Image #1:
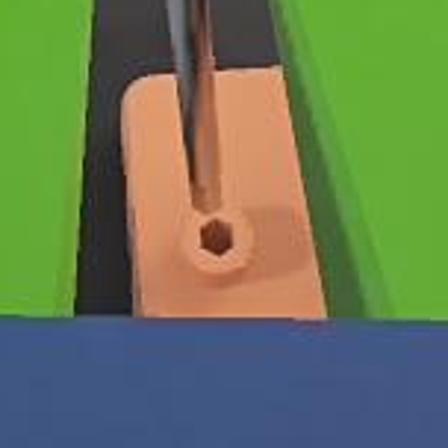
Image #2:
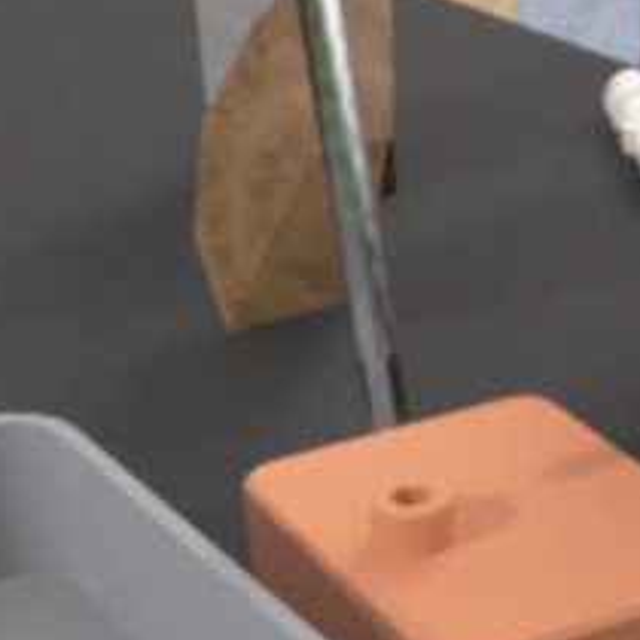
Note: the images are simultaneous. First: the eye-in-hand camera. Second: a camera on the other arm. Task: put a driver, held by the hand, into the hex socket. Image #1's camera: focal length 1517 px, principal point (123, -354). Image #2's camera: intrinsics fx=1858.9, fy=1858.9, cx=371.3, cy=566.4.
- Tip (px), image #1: (207, 200)
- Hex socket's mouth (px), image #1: (217, 236)
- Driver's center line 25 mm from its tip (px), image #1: (199, 117)
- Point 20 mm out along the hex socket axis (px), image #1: (224, 184)
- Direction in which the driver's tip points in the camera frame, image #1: [0.09, 0.71, 0.70]
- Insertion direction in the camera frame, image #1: [0.00, 0.66, 0.75]
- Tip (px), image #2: (389, 424)
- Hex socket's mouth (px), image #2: (411, 494)
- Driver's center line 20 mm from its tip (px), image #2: (364, 275)
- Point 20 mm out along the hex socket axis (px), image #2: (405, 351)
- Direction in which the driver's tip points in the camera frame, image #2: [0.16, 0.87, 0.48]
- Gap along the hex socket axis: 9.8 mm
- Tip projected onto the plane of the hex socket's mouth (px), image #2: (393, 492)
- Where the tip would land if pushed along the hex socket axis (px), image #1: (205, 225)

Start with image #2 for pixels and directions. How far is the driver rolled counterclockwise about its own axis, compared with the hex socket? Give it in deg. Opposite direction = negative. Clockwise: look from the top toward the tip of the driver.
-6

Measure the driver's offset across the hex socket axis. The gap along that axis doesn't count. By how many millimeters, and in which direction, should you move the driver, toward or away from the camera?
0.9 mm toward the camera

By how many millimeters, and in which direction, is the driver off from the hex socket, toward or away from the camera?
0.9 mm away from the camera

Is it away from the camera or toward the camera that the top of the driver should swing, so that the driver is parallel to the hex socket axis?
Toward

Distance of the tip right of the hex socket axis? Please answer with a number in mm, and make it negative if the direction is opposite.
-2.4

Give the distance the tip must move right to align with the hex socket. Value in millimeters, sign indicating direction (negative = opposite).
2.4

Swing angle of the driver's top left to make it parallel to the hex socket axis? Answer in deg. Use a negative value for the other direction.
-6

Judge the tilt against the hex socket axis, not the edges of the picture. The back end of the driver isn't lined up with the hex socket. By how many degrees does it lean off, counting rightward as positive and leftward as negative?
-6°
